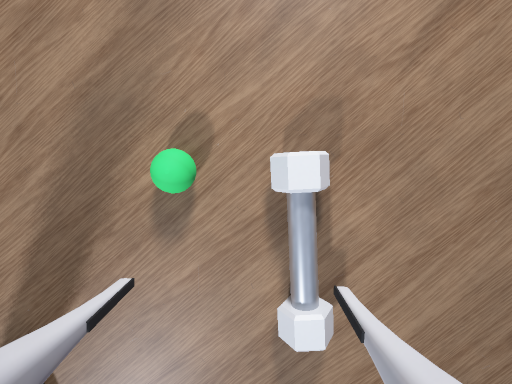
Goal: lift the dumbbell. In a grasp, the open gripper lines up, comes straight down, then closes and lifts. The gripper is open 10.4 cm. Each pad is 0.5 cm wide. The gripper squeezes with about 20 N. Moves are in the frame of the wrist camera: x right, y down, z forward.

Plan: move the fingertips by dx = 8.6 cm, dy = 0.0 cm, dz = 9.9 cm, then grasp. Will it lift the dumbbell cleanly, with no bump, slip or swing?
Yes

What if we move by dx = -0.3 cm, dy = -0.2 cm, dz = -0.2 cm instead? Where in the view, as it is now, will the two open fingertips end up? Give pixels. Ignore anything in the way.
[128, 279] and [329, 287]

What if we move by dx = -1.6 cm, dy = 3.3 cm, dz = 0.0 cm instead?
[103, 345] and [302, 352]

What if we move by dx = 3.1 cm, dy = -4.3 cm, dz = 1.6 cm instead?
[200, 199] and [380, 206]

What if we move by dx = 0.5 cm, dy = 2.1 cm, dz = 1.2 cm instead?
[151, 312] and [336, 319]
